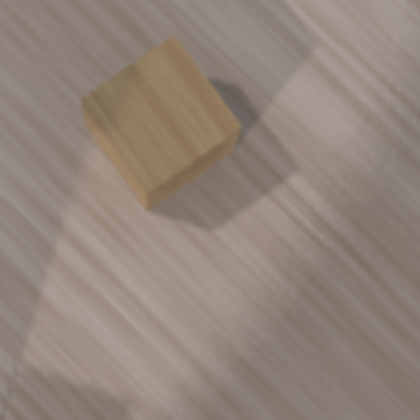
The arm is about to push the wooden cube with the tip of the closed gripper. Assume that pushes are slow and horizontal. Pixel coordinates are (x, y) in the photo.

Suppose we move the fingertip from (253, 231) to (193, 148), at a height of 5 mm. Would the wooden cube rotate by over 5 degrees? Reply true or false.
true
